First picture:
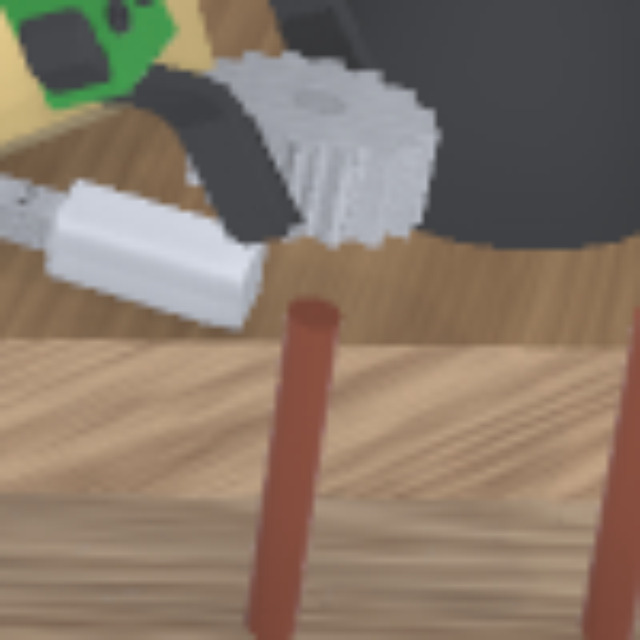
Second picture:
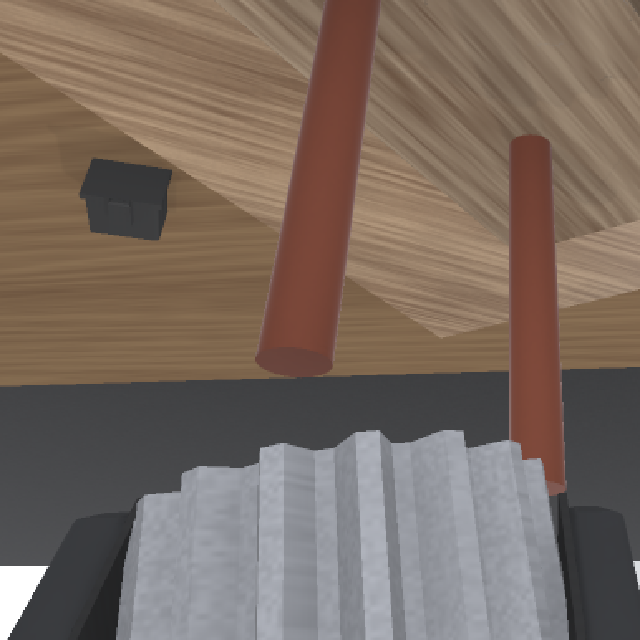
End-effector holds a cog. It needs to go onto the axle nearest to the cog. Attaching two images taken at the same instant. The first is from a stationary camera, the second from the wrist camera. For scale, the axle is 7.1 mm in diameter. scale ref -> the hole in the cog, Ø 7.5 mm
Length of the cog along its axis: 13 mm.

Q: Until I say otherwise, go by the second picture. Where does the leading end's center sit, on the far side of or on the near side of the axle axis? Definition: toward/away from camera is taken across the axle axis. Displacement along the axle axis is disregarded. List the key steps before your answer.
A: The second picture: leading end at [345, 503], axle at [294, 362]
The first picture: leading end at [302, 190], axle at [314, 313]
Let g be the gap along the axis, d the offset away from the second picture's camera, and s the offset to the right in the second picture
s ≈ 5.9 mm
In the second picture it looks 9.8 mm out along the axis: 0.93 g + 0.36 d - 0.01 s = 9.8
In the first picture it looks -3.7 mm across the axis (right is positive): 0.9 d + 0.43 s = -3.7
Solving: g = 13.3 mm, d = -6.9 mm
Answer: Near side
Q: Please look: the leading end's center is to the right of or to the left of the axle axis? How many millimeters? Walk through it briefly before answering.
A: Leading end at [345, 503], axle at [294, 362]
Gap along the axis ≈ 13.3 mm
Pushed straight on, it lands at [363, 338]
Its miss has a component of 65.3 px right
Scale that way ≈ 11.16 px/mm
Offset = 65.3 / 11.16 = 5.9 mm
Answer: Right, 5.9 mm
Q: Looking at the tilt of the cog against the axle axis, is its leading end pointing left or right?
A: Left
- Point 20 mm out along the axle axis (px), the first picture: [331, 188]
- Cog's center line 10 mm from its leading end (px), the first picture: [315, 123]
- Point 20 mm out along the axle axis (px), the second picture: [252, 616]
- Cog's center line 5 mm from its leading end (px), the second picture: [348, 576]
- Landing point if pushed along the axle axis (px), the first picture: [291, 272]
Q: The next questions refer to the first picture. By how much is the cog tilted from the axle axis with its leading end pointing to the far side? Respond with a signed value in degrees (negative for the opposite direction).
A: -9
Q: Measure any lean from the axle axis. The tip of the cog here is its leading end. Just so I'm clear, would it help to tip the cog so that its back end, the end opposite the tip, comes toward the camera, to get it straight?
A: Yes
